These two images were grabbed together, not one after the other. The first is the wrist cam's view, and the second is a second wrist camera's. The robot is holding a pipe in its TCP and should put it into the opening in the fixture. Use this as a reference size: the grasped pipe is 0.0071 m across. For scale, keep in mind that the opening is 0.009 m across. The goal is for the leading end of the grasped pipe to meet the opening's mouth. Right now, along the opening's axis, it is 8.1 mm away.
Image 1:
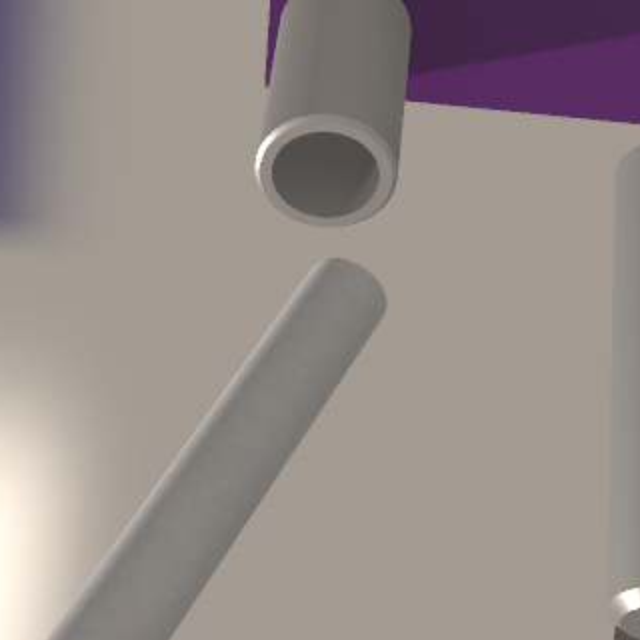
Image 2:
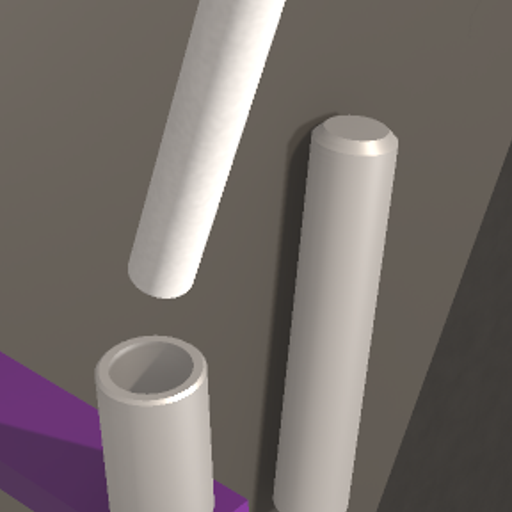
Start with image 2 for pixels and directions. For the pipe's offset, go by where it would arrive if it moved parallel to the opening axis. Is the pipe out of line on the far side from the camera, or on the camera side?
On the far side from the camera, 5.7 mm.
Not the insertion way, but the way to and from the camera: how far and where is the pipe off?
5.7 mm too far from the camera
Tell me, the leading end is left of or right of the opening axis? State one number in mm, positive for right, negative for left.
1.8
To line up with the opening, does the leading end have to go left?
yes
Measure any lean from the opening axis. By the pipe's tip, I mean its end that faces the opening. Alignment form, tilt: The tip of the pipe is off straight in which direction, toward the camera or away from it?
The tip is off straight by 15° away from the camera.
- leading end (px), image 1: (347, 293)
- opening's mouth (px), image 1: (325, 175)
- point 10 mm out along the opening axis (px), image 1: (314, 257)
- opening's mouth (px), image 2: (150, 367)
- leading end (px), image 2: (160, 272)
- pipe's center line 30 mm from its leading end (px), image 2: (224, 58)
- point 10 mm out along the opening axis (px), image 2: (144, 290)
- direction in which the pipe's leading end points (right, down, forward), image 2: [-0.27, 0.61, 0.75]
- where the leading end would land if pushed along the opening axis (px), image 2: (165, 333)
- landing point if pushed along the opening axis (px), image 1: (354, 227)
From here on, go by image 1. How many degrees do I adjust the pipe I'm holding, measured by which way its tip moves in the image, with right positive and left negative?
-20°
